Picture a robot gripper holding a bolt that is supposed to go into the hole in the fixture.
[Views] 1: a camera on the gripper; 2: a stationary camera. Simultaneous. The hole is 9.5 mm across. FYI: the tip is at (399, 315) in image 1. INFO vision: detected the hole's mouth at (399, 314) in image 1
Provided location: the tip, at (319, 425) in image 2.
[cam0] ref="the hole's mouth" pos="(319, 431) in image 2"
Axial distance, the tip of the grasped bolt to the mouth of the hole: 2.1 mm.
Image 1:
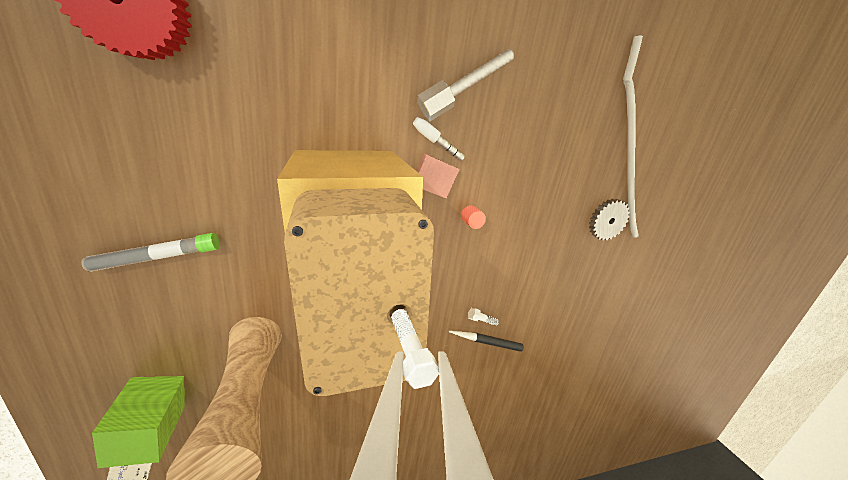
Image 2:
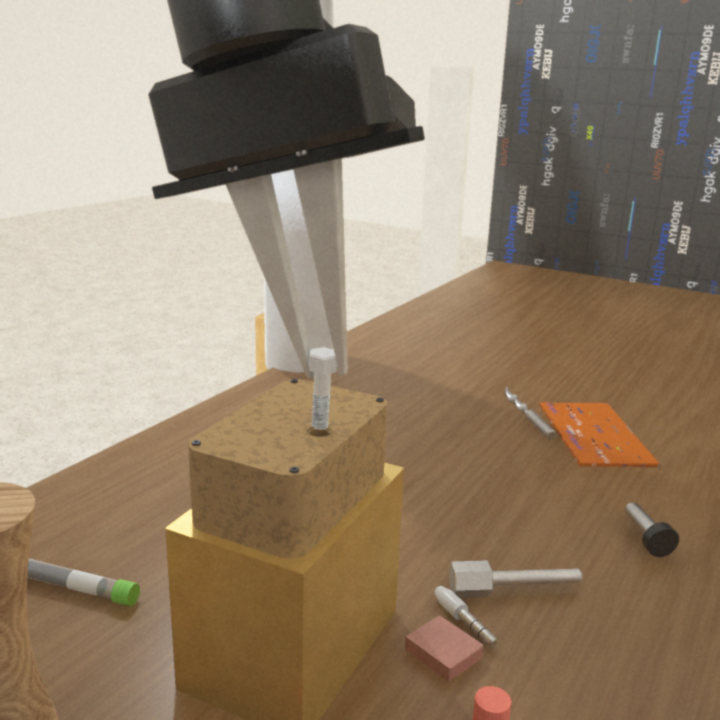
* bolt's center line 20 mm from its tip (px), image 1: (411, 344)
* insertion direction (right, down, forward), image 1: [-0.27, -0.40, 0.88]
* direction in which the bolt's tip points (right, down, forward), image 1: [-0.32, -0.41, 0.85]
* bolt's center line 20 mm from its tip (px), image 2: (322, 387)
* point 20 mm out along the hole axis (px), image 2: (320, 392)
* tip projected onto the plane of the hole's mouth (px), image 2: (319, 429)
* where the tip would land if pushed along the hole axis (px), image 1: (398, 312)
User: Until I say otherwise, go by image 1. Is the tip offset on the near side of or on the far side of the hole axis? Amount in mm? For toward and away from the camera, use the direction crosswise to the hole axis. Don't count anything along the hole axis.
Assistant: 1 mm to the near side
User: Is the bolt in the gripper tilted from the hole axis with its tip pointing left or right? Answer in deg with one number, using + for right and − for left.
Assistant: -2
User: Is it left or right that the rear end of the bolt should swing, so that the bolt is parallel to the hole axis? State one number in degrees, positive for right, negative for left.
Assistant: -2
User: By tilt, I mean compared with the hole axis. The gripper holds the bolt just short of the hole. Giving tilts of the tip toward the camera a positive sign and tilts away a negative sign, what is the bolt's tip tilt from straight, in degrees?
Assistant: +2°
